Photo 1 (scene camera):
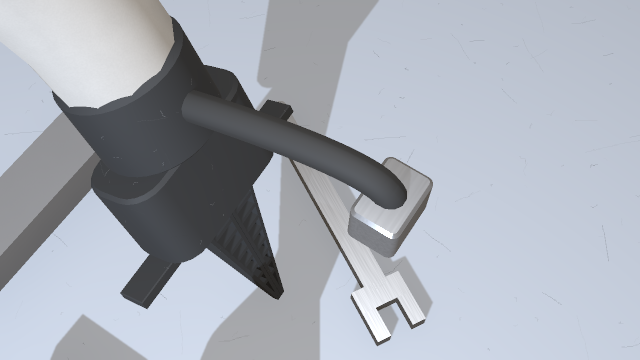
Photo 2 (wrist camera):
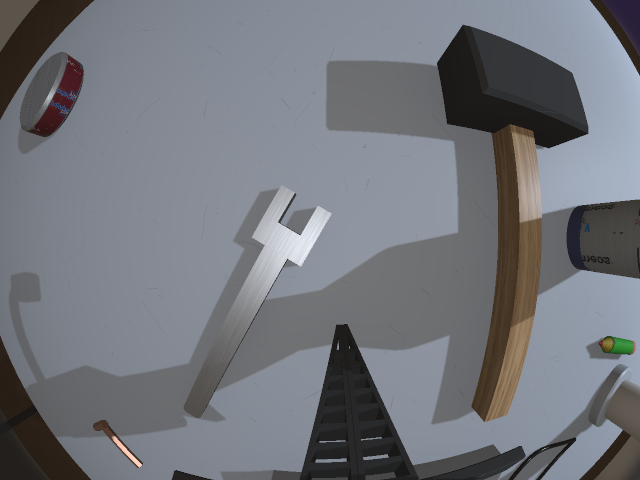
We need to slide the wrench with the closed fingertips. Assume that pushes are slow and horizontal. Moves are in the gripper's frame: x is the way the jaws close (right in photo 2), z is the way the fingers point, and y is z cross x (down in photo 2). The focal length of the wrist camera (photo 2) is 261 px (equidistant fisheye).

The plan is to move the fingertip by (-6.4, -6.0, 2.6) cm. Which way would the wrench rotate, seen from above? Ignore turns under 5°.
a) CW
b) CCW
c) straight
b
